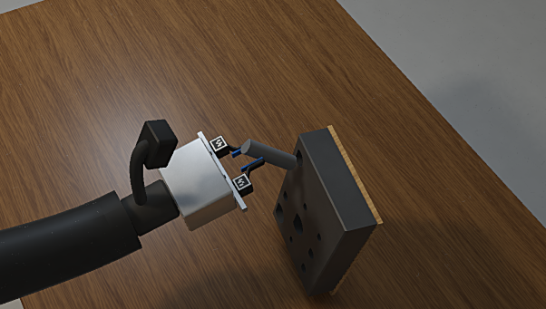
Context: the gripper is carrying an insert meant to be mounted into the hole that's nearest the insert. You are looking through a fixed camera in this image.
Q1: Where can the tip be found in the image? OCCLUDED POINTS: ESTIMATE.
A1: (291, 163)
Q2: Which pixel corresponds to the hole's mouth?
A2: (298, 157)
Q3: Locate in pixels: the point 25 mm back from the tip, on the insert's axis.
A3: (274, 156)
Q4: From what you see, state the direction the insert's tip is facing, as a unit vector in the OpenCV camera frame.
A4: [0.88, 0.26, 0.39]
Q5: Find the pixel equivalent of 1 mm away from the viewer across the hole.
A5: 0.3
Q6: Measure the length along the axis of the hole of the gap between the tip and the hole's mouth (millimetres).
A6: 10.0 mm
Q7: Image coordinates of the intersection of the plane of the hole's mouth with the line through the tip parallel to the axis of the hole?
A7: (299, 161)
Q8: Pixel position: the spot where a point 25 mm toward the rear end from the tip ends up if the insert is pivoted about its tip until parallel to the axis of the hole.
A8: (271, 167)
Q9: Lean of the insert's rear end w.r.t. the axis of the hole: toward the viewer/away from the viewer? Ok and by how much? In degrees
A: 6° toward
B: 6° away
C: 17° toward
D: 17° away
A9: C
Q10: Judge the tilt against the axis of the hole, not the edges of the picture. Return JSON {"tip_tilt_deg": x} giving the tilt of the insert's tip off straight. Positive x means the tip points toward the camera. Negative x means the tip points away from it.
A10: {"tip_tilt_deg": -17}
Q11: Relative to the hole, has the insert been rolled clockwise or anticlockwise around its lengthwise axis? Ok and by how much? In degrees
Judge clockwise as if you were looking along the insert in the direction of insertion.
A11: Can't tell exactly from this view: somewhere between 9° clockwise and 21° anticlockwise. I'd look again from closer, or from another side.
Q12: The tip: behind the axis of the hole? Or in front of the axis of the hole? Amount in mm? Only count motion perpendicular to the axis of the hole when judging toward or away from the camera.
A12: Unclear from this view: probably between 9.0 mm in front and 4.0 mm behind. A closer look or another angle would help.
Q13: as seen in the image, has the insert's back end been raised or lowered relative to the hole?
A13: it's been raised.
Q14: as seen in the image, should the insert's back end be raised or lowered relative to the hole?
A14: it should be lowered.
